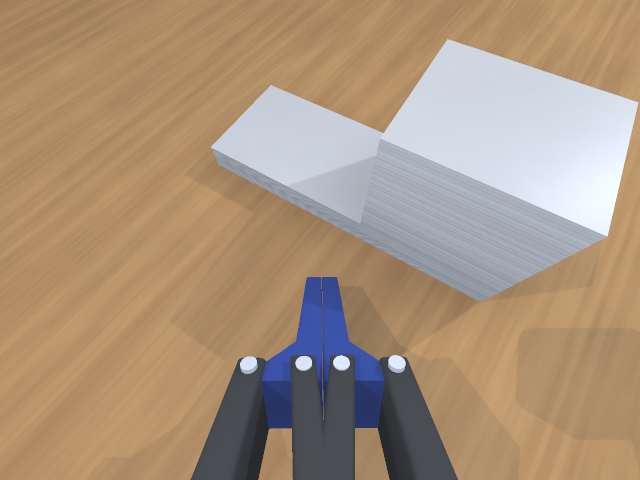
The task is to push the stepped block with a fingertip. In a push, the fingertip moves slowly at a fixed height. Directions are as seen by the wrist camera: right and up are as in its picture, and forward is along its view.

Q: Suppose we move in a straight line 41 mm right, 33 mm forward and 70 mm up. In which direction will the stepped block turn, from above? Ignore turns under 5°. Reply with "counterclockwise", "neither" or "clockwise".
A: clockwise

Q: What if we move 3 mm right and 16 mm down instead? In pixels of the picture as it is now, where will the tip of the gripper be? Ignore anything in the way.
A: (329, 335)
